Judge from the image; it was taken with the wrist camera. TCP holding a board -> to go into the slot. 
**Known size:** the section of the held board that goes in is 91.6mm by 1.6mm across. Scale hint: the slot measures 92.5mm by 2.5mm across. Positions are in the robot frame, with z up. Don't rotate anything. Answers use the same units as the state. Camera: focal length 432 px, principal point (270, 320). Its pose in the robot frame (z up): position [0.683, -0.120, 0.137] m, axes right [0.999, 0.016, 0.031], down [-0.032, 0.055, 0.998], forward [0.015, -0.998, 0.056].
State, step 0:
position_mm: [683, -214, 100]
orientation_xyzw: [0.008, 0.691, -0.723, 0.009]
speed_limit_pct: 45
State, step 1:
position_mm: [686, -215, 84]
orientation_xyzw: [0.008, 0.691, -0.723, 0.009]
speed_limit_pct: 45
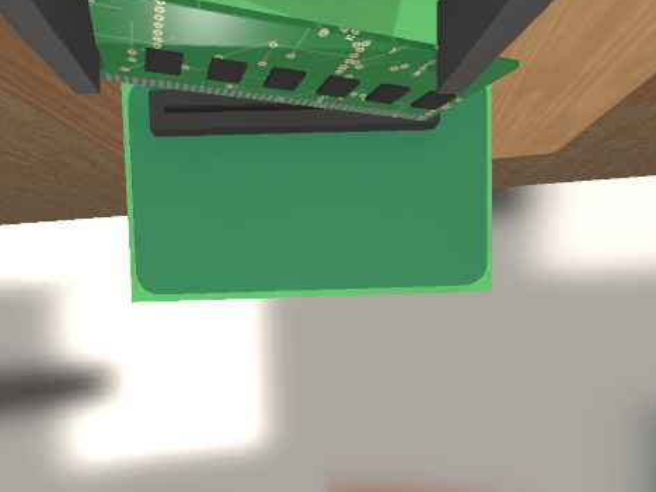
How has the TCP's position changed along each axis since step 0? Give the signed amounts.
[3, -1, -16]

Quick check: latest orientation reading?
[0.008, 0.691, -0.723, 0.009]
